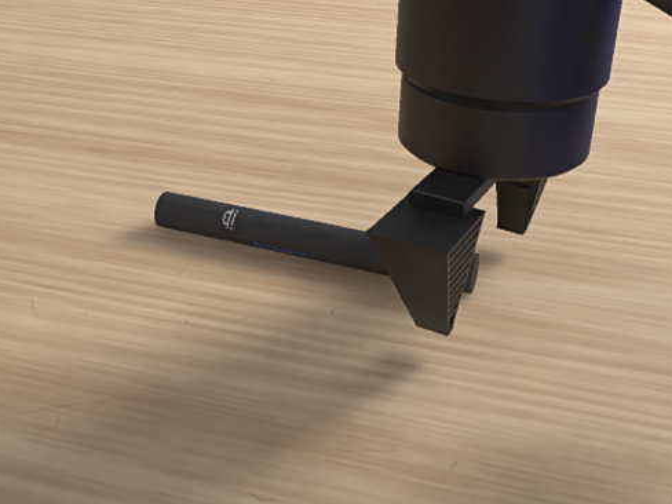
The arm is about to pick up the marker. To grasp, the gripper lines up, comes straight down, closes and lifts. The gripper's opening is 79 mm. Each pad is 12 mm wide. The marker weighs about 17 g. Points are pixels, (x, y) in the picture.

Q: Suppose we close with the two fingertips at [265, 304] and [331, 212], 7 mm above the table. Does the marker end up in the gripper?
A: Yes.
